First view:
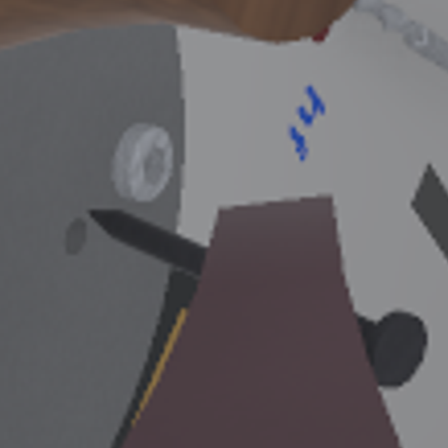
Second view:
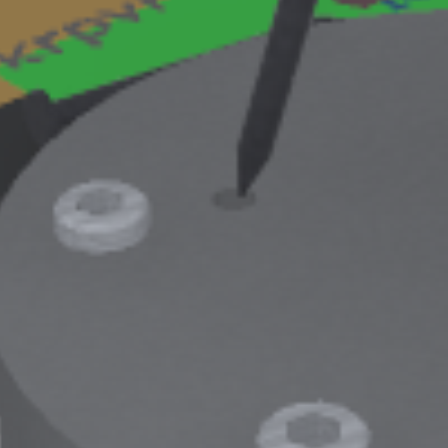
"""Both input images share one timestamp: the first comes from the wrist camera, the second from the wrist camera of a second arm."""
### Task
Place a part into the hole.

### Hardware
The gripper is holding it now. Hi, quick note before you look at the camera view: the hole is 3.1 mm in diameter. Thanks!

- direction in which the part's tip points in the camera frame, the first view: [-0.69, -0.31, 0.65]
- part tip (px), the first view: (89, 211)
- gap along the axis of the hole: 2 mm
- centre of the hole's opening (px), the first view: (75, 237)
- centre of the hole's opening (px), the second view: (234, 198)
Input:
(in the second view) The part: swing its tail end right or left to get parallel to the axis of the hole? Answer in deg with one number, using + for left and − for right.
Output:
+16
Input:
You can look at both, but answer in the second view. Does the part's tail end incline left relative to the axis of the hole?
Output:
no
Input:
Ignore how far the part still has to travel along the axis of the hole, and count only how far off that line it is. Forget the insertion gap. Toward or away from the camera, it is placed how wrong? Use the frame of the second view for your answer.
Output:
Too much toward the camera
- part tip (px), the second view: (240, 195)
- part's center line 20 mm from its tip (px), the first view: (261, 289)
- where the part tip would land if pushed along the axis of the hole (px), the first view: (69, 206)
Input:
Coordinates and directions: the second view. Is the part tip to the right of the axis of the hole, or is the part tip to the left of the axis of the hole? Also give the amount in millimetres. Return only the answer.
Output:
0 mm
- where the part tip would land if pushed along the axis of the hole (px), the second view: (241, 221)
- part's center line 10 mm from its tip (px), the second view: (277, 69)
